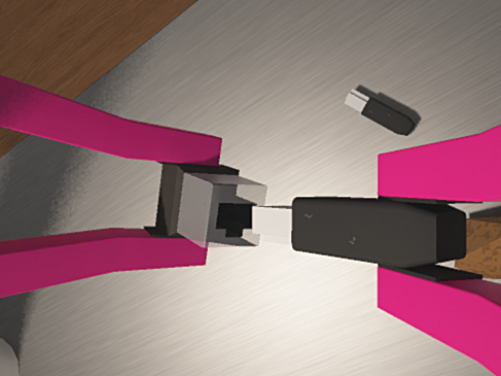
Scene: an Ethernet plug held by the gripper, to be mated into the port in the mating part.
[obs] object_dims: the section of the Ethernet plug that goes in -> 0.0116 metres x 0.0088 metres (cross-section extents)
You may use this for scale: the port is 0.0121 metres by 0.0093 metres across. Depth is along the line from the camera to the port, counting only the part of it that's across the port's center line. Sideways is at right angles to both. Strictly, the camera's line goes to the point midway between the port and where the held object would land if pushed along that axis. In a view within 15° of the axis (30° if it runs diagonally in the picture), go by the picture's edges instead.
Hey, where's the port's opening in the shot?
[236, 216]

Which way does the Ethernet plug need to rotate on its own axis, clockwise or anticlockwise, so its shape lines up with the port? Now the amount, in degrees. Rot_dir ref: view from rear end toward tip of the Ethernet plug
clockwise, 2 degrees

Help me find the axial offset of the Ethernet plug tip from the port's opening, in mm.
9 mm

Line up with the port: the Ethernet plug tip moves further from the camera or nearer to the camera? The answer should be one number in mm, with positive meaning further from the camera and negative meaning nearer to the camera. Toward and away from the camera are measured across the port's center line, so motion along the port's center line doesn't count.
-3

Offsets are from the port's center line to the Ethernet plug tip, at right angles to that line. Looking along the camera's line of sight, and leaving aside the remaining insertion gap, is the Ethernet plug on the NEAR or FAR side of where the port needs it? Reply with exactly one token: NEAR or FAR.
FAR

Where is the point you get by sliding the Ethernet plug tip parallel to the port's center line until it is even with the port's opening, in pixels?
[249, 210]

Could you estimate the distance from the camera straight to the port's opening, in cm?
14.6 cm

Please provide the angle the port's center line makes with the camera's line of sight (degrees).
35 degrees

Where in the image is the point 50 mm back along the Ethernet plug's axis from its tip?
[449, 236]

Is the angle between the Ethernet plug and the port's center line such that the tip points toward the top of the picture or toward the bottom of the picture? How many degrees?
down, 11 degrees

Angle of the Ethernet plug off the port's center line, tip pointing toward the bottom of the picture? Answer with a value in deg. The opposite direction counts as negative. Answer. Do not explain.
11

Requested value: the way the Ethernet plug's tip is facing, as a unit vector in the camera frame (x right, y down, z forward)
[-0.59, 0.00, 0.81]

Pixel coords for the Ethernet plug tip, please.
[269, 218]

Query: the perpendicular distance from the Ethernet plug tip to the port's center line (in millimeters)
4 mm
